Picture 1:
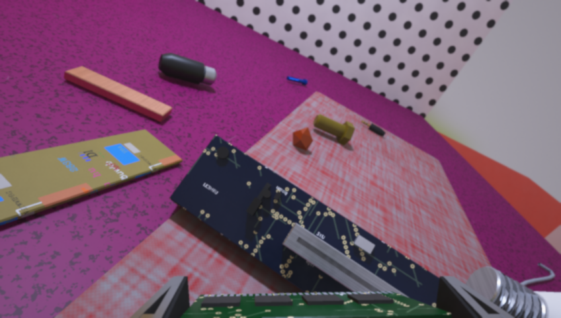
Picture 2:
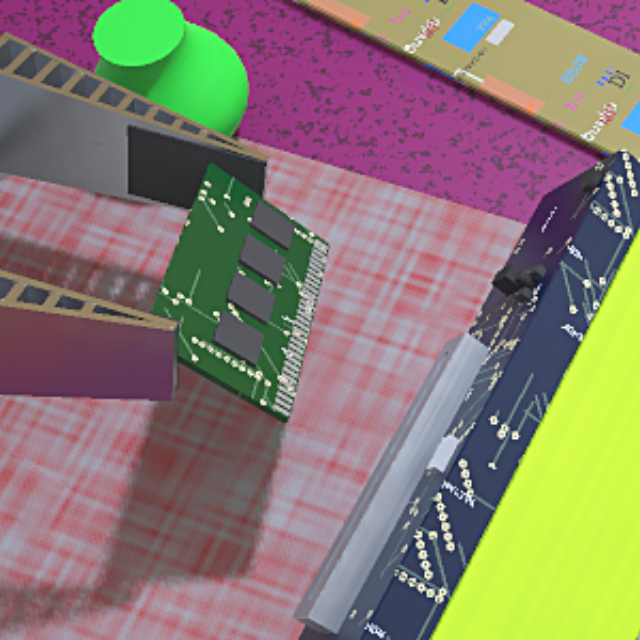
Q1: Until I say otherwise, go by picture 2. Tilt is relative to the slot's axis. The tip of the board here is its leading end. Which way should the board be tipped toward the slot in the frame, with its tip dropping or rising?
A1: dropping

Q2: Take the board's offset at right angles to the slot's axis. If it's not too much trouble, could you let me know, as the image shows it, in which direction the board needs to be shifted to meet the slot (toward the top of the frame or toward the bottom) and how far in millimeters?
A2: Toward the bottom of the frame, 17.3 mm

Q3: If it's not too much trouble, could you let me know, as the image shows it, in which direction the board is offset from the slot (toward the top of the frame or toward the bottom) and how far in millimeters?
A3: Toward the top of the frame, 17.3 mm

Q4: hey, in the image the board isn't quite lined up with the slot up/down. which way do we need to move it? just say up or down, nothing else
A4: down

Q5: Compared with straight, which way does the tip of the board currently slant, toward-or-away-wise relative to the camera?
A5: Away from the camera

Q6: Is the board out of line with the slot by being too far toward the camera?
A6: No

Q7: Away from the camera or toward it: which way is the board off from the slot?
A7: away

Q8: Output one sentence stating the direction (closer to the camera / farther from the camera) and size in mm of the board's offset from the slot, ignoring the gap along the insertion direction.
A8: The board is 21.9 mm farther from the camera.
